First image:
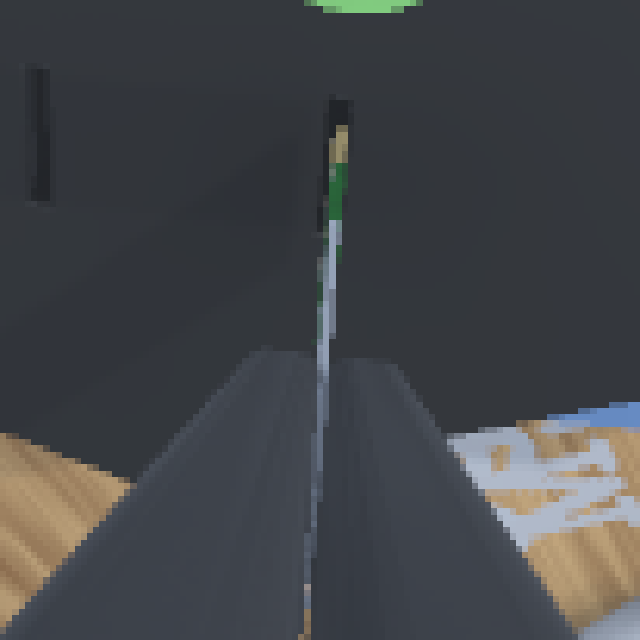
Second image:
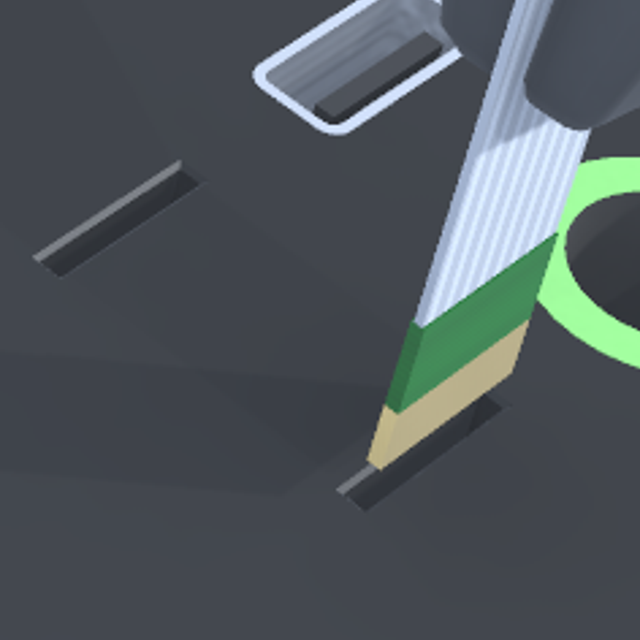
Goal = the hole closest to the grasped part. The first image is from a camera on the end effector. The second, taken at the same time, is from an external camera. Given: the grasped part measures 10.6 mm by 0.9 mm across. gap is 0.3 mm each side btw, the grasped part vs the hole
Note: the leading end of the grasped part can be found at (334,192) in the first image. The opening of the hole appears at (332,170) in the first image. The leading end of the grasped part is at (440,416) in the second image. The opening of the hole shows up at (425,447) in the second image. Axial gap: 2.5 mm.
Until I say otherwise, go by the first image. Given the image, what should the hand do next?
It's lined up and straight, so guide it straight in.
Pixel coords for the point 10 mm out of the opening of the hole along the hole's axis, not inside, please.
(325,260)
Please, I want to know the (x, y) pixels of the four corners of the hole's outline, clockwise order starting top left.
(328,100), (350,103), (336,235), (315,233)
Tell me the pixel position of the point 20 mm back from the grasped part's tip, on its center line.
(320,386)
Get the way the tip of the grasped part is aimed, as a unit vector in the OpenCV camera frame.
[0.03, -0.74, 0.68]
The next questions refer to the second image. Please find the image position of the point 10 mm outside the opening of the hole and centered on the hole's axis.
(470,309)
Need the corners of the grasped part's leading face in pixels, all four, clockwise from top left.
(367,460), (498,363), (511,373), (380,470)
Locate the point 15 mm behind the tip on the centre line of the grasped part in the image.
(509,203)
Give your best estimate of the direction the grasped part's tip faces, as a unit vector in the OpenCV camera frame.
[-0.11, 0.71, 0.69]
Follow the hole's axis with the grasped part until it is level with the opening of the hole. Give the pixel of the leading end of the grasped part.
(429,449)
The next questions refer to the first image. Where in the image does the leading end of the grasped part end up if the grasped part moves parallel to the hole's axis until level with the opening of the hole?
(336,170)
